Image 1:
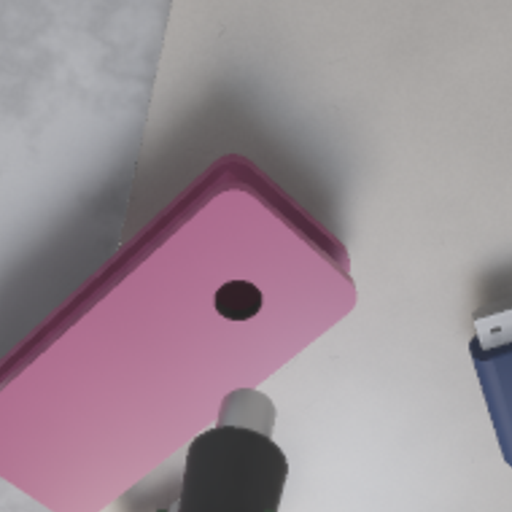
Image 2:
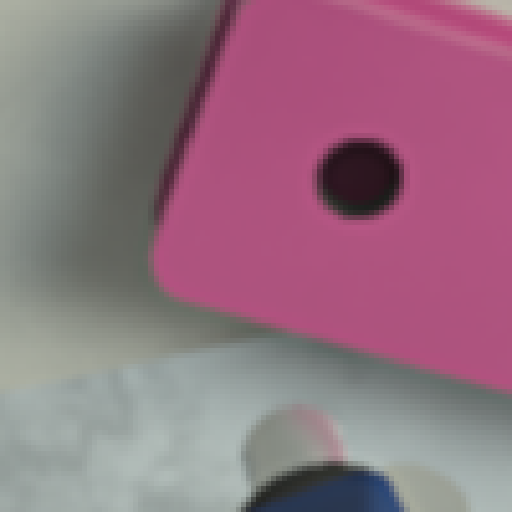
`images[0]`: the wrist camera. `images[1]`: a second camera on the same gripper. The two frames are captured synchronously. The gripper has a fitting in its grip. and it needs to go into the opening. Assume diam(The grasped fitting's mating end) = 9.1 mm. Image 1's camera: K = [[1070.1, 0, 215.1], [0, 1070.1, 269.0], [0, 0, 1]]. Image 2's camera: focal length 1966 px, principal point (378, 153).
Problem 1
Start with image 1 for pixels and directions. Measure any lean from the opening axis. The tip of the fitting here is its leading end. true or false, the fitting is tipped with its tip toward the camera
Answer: true

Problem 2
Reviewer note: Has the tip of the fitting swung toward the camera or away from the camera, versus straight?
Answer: The tip has swung 4° toward the camera.

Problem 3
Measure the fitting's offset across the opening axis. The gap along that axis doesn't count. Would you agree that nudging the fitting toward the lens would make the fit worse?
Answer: Yes

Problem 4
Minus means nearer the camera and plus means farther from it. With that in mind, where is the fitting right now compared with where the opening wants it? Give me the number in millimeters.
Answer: -10.8 mm

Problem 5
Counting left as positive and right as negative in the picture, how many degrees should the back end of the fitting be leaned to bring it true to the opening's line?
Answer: -10°

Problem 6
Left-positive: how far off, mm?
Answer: -1.1 mm

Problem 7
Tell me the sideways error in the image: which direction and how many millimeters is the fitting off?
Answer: Right, 1.1 mm
